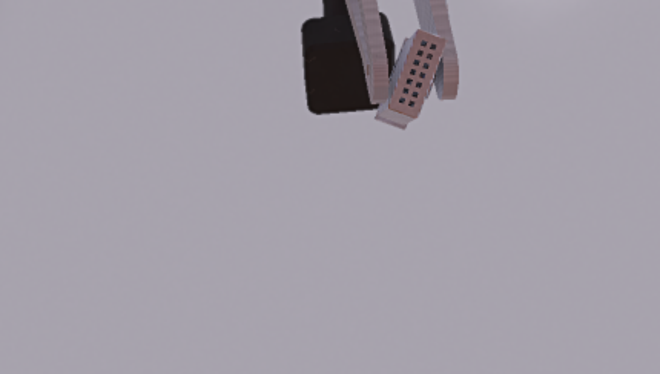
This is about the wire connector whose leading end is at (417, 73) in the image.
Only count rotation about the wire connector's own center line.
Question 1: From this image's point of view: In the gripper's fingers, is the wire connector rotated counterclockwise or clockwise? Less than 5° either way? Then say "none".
clockwise
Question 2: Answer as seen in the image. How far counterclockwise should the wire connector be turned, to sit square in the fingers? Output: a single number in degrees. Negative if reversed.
23
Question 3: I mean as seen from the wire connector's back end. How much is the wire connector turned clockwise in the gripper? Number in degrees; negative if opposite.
-23
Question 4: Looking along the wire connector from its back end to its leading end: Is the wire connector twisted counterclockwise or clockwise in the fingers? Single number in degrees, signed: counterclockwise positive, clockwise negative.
23
